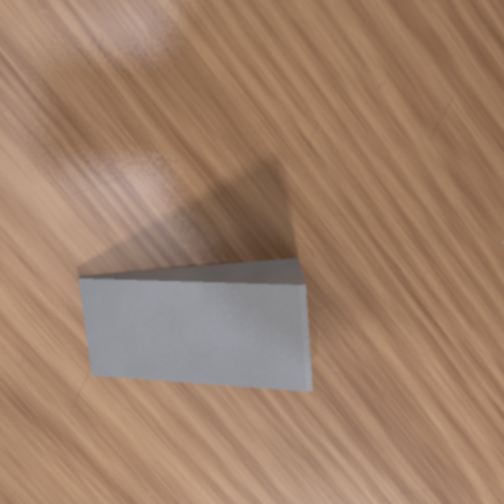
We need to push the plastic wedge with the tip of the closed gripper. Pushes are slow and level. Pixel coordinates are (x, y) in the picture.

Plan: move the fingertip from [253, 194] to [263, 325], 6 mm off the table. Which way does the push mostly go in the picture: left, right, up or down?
down

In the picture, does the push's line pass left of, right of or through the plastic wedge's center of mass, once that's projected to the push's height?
Right of it

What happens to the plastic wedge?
It slides, and turns clockwise by about 30° (seen from above).
